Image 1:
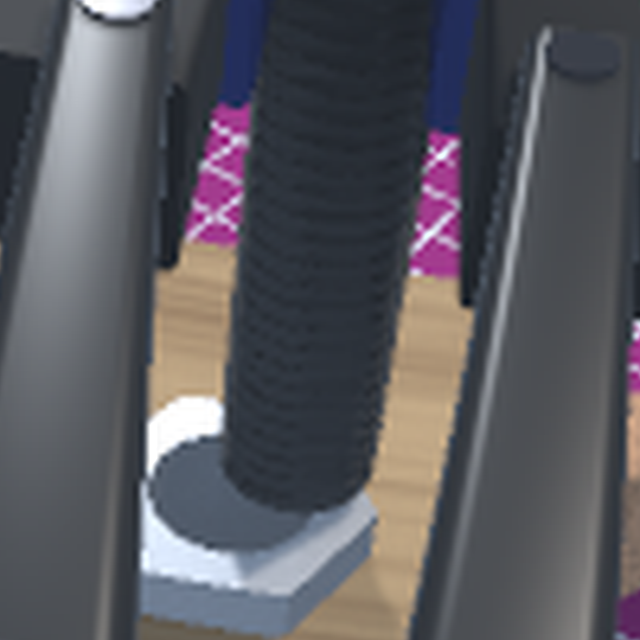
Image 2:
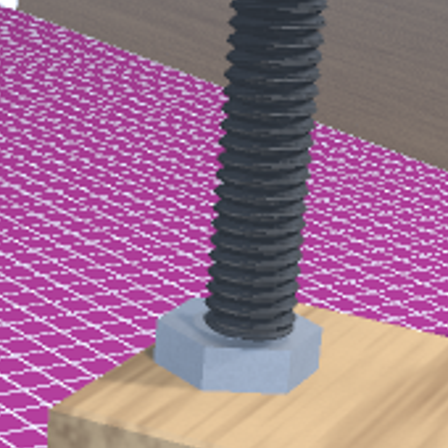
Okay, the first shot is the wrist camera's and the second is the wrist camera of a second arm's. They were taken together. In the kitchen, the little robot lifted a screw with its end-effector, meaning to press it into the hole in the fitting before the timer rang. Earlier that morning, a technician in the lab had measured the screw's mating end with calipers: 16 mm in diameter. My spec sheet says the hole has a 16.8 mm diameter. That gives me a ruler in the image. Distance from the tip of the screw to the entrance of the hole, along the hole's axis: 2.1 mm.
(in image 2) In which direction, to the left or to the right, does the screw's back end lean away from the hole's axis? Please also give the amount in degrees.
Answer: 0°
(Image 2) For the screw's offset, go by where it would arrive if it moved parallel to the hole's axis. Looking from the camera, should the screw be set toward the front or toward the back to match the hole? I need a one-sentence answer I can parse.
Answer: It should be set toward the back.
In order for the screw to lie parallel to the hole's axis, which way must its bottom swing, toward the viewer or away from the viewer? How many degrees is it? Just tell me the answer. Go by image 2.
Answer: 0°
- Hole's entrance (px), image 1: [232, 491]
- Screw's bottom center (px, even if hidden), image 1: [296, 461]
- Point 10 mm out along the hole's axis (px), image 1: [237, 432]
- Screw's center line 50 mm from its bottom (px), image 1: [343, 98]
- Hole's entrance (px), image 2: [240, 323]
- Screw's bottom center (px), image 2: [249, 325]
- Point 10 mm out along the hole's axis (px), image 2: [245, 268]
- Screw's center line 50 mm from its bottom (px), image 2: [276, 32]
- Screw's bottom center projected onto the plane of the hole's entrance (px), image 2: [248, 337]
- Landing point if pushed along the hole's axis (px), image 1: [294, 473]
